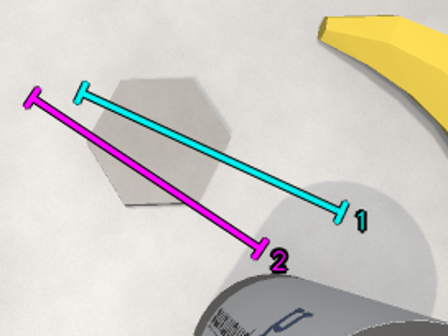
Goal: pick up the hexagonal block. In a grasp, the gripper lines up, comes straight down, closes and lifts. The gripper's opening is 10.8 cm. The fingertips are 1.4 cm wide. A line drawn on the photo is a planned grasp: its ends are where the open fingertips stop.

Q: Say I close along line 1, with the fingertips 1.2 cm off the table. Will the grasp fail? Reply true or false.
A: false
